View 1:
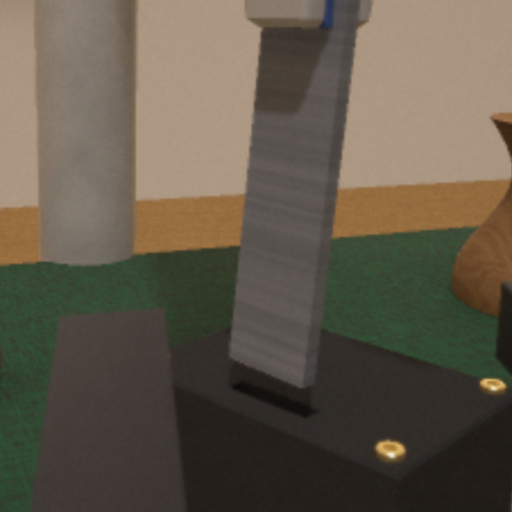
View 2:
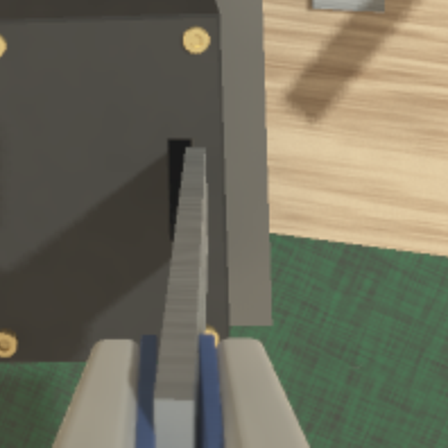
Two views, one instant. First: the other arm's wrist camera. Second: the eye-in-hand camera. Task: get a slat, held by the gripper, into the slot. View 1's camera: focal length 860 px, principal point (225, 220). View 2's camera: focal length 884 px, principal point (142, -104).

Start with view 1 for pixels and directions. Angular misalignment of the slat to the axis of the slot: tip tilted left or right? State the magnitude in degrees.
Left, 4°

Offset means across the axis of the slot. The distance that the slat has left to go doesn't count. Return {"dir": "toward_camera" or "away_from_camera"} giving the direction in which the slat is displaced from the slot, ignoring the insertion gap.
{"dir": "toward_camera"}

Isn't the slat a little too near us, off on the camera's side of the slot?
Yes

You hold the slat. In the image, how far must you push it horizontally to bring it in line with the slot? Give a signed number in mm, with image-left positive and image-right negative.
-0.9 mm

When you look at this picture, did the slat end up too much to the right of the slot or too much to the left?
left
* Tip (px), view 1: (270, 371)
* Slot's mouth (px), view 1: (273, 398)
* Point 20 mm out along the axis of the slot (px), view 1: (276, 314)
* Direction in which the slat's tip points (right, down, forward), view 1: [-0.09, 0.97, 0.21]
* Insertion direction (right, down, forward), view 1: [-0.02, 0.97, 0.22]
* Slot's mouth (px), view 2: (181, 189)
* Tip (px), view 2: (196, 196)
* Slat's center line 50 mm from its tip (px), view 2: (189, 304)
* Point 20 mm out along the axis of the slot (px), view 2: (183, 226)
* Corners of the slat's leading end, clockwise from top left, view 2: (185, 146), (205, 146), (207, 246), (188, 246)
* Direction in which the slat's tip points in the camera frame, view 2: [0.09, 0.00, 1.00]
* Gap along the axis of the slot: 7.9 mm
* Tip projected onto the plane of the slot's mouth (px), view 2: (195, 182)
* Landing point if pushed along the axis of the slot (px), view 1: (269, 404)
